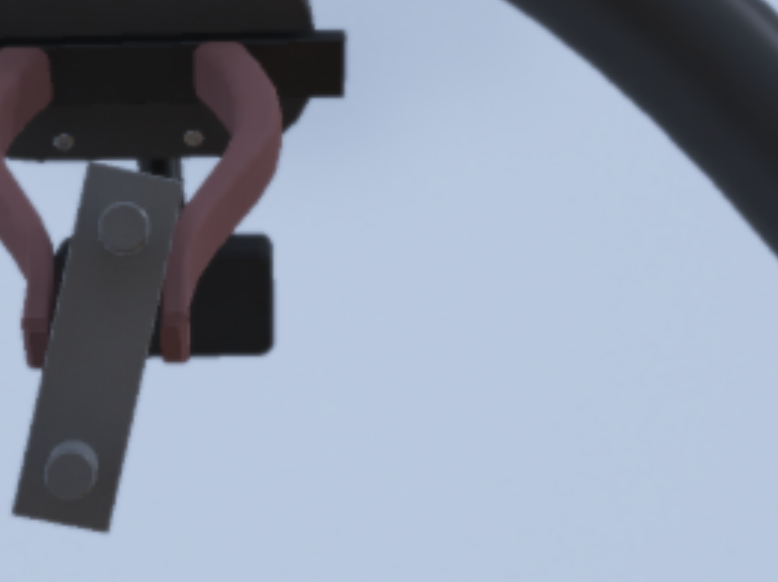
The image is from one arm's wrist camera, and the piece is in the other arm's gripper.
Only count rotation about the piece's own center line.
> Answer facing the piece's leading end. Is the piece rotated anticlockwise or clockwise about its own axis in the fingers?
Clockwise
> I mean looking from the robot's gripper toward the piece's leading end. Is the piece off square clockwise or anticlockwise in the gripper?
Anticlockwise
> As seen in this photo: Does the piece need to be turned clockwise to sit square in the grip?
No
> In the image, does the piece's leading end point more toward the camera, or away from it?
Toward
